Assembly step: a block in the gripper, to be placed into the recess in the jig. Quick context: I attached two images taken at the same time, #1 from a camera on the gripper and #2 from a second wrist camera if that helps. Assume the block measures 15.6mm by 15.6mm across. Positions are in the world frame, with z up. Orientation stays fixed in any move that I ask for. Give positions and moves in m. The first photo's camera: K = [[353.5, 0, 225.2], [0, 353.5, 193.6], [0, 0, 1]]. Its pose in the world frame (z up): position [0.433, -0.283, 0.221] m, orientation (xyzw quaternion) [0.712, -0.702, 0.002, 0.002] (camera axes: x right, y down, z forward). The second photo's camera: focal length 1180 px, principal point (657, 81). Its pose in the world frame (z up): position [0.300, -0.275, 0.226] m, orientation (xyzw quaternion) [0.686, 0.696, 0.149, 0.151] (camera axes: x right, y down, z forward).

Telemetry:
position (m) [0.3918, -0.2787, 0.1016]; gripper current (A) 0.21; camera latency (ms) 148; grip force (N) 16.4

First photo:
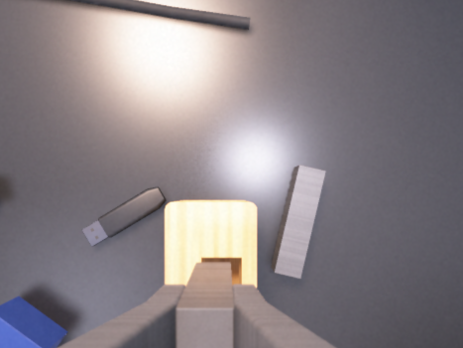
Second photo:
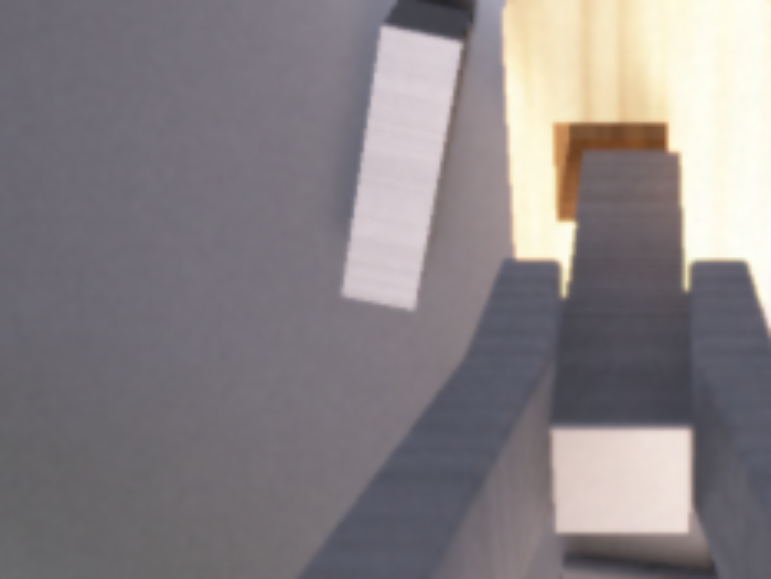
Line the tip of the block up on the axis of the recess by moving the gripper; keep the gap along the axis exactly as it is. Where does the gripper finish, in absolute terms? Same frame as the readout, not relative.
[0.3915, -0.2824, 0.1016]

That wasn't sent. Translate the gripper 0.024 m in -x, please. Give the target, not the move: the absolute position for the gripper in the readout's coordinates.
[0.3678, -0.2787, 0.1016]
